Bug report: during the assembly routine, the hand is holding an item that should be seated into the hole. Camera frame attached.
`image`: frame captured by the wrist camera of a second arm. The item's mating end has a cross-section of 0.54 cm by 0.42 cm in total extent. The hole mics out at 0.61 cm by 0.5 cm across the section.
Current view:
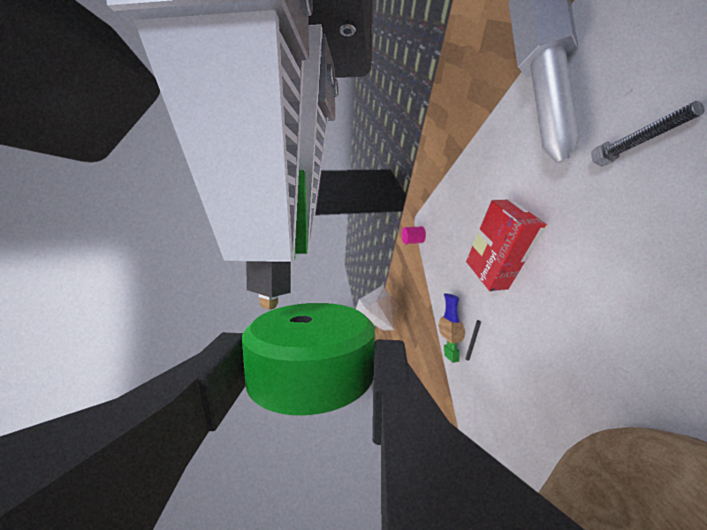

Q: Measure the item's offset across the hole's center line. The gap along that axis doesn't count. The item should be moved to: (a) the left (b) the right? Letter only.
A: b

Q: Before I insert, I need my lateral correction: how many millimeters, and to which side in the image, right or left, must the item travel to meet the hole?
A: 9 mm, right

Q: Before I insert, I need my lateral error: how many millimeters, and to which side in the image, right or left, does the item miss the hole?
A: 9 mm, left

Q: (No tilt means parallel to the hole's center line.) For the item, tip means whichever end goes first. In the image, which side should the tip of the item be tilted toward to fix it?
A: Right

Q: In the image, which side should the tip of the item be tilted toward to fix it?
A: Right

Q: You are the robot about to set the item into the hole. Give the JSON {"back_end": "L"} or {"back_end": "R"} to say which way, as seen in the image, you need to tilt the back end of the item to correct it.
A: {"back_end": "L"}
